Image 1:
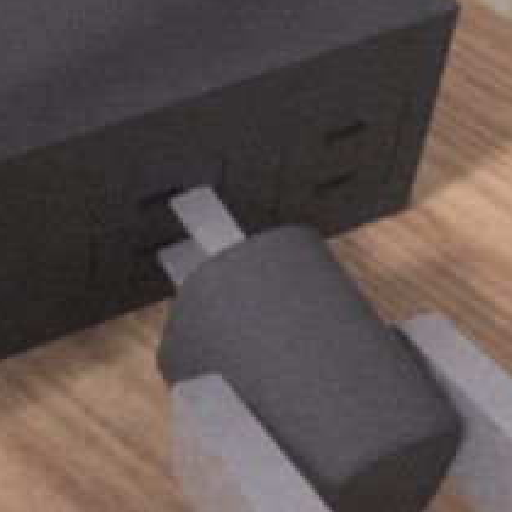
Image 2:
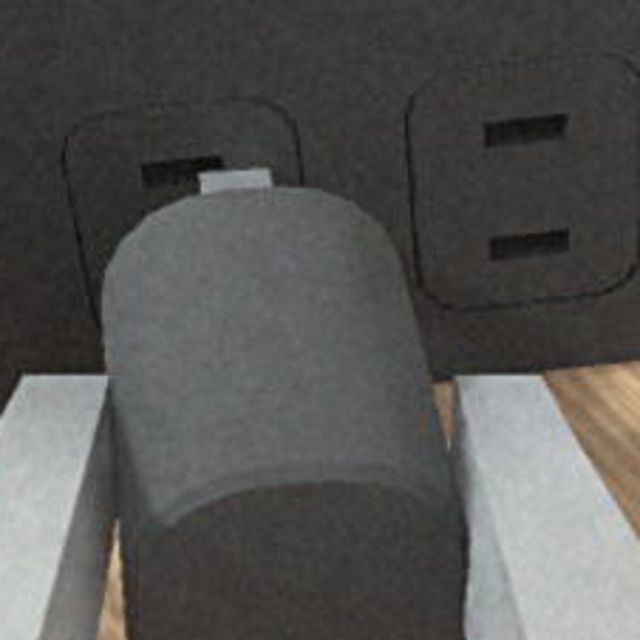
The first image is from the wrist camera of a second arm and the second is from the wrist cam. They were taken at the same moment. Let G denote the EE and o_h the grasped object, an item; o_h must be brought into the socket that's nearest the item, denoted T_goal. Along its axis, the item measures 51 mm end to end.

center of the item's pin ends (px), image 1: (181, 220)
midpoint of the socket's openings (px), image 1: (157, 223)
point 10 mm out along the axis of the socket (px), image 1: (187, 275)
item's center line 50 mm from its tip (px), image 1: (370, 499)
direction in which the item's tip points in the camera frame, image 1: [-0.46, -0.64, 0.62]
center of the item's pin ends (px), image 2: (234, 232)
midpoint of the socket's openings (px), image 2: (192, 228)
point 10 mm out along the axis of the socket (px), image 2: (194, 293)
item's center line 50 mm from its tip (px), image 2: (298, 623)
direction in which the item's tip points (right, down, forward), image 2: [-0.09, -0.65, 0.75]
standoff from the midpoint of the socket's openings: 0.4 mm
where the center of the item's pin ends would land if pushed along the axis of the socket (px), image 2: (234, 230)
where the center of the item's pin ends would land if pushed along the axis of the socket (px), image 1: (180, 218)
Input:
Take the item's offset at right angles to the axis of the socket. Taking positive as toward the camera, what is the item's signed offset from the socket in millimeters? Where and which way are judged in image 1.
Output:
-2.1 mm
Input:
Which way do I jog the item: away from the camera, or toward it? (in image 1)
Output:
toward
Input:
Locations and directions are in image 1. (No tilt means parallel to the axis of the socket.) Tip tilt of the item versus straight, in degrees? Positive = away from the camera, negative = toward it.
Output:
-1.9°
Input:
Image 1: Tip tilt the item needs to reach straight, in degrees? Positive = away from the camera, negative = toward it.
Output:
+1.9°
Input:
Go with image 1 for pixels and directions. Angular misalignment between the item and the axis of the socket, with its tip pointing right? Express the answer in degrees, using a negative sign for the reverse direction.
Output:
-3.1
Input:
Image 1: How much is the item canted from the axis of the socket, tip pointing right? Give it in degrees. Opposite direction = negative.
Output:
-3.1
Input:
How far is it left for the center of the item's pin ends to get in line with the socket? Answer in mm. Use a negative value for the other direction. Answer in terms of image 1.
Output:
+3.4
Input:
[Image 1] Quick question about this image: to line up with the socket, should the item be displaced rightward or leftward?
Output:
It should be displaced leftward.
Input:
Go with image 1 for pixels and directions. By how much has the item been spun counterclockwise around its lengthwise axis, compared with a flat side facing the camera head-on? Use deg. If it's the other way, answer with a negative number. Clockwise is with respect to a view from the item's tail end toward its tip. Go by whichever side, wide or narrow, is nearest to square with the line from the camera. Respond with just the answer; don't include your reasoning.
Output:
-28.7
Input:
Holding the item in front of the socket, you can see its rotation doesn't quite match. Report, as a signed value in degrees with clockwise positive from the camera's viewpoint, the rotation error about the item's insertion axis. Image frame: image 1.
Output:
+6.0 degrees
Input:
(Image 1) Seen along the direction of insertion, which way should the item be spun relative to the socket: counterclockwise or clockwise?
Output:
It should be spun counterclockwise.
